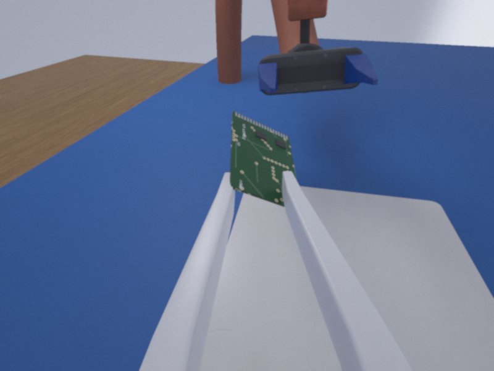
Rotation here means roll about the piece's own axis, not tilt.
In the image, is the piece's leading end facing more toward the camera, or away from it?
away
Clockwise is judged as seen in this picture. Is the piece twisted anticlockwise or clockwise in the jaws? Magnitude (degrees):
31 deg clockwise
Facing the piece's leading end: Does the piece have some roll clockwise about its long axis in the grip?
no
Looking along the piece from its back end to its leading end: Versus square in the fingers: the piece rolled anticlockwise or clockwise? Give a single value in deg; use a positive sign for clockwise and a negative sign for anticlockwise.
31
